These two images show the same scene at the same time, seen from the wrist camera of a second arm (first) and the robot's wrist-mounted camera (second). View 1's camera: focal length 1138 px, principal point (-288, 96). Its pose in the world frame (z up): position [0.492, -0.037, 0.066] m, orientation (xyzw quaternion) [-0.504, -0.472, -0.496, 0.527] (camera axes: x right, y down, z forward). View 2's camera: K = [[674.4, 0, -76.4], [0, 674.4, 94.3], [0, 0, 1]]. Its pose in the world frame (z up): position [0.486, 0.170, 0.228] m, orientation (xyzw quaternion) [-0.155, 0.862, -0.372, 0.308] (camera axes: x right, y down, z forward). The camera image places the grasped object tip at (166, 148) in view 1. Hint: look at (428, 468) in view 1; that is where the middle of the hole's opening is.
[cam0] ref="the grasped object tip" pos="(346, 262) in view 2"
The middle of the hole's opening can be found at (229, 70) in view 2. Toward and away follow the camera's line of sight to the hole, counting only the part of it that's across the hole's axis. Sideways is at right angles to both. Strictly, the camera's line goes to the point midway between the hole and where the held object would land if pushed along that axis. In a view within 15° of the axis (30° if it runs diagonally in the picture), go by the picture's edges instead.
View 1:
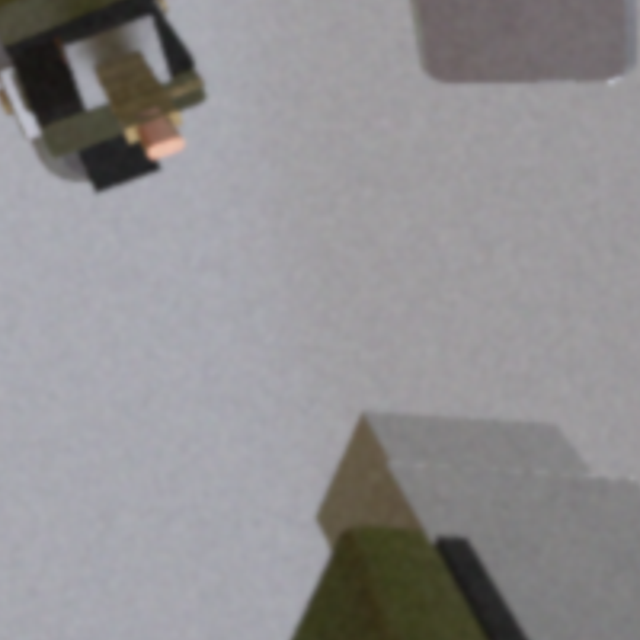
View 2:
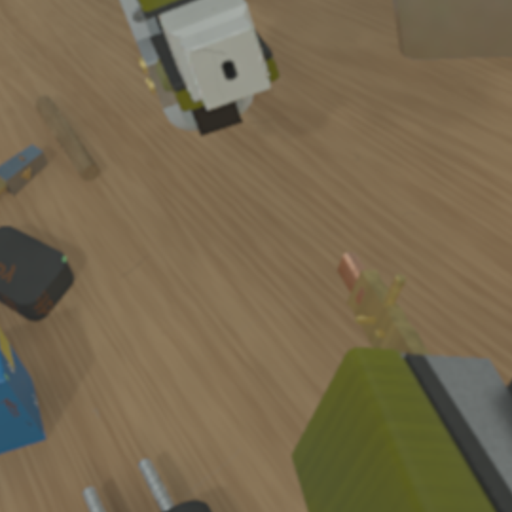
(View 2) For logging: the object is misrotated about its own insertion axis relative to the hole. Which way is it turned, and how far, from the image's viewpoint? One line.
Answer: clockwise 27 degrees
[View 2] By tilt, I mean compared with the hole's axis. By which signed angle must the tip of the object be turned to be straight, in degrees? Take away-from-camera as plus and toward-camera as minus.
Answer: +2°
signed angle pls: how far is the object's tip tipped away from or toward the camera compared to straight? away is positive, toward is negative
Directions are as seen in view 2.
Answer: -2°
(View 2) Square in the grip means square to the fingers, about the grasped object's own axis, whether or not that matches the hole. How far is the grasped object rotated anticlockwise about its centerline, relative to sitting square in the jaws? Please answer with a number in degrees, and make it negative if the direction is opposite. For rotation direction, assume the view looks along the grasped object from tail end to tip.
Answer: 2
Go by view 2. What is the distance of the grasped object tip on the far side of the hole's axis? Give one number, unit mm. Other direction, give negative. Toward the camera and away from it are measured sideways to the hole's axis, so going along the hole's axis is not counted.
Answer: 9.6
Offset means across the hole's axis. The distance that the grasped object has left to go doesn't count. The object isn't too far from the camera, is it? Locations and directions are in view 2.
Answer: Yes, it is.
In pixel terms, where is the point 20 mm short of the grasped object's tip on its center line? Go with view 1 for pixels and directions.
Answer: (120, 68)
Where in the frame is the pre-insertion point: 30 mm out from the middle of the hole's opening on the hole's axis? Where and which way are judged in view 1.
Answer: (297, 251)
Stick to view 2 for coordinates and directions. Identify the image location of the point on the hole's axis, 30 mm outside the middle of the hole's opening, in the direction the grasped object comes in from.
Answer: (281, 152)
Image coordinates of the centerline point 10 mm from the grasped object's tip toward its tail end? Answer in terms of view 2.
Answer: (378, 315)
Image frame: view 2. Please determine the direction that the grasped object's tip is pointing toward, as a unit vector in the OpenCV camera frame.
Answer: [0.08, -0.52, 0.85]
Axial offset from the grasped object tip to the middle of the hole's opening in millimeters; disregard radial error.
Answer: 47.5 mm
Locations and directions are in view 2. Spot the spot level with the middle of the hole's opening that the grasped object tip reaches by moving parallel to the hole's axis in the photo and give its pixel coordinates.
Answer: (247, 104)
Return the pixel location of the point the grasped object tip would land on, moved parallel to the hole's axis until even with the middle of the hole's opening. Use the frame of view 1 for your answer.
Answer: (320, 451)
